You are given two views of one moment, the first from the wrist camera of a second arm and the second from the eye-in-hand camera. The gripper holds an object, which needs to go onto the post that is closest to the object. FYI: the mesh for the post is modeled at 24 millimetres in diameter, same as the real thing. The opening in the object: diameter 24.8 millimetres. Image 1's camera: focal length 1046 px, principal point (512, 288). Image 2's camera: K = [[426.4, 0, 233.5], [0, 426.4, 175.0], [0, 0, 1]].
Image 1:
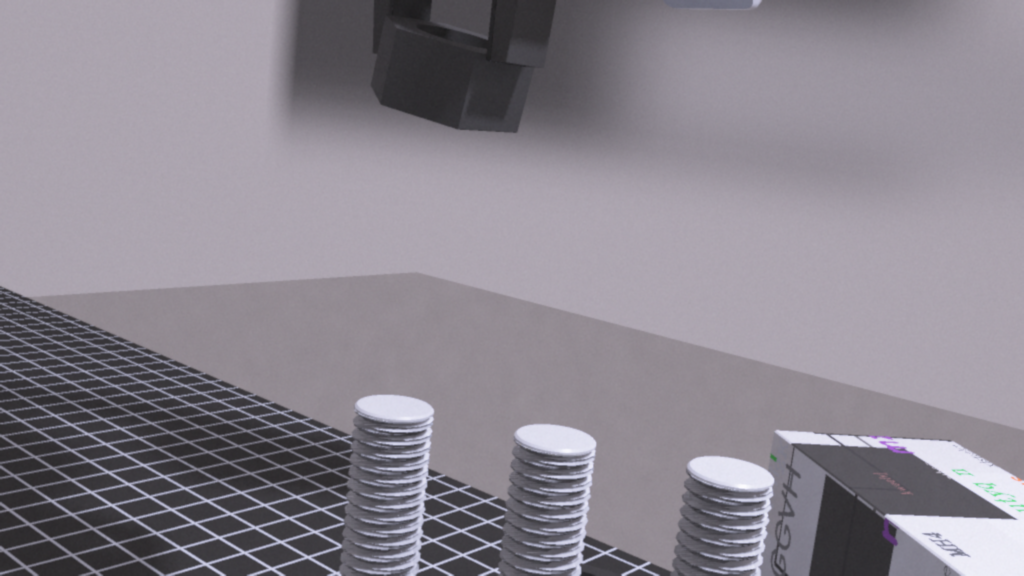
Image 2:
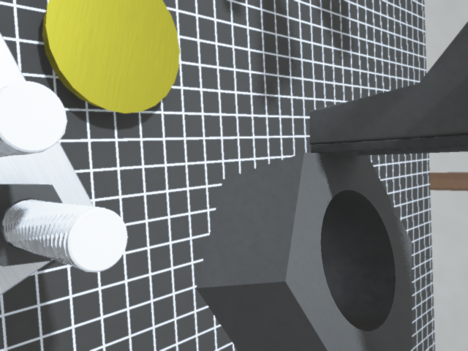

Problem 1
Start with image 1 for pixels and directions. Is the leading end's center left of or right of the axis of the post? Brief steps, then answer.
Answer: Leading end at (442, 109), post at (394, 405)
Gap along the axis ≈ 86.3 mm
Pushed straight on, it lands at (413, 407)
Its miss has a component of 19.4 px right
Scale that way ≈ 3.44 px/mm
Offset = 19.4 / 3.44 = 5.6 mm
Answer: right
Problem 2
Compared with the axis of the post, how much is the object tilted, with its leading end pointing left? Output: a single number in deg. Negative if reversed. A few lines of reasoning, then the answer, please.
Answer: Leading end at (442, 109)
20 mm back along its center line: (459, 38)
If it were straight, that would be at (449, 36)
The difference has a component of 9.9 px right
At about 3.67 px/mm, that's 9.9 / 3.67 = 2.7 mm
Its back end leans asin(2.7 / 20) = 8° that way, so its leading end points left
Answer: +8
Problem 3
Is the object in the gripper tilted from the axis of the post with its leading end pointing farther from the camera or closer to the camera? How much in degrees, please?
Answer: farther, 11°
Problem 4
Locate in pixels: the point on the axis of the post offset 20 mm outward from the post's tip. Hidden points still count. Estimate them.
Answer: (400, 339)
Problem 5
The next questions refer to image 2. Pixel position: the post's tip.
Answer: (99, 240)
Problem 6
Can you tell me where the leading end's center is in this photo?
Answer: (275, 266)
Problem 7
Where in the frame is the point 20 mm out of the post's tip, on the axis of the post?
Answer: (128, 246)
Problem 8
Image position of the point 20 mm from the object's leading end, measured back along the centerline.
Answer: (359, 257)
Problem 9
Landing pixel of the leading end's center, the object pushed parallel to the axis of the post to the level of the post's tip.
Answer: (89, 230)
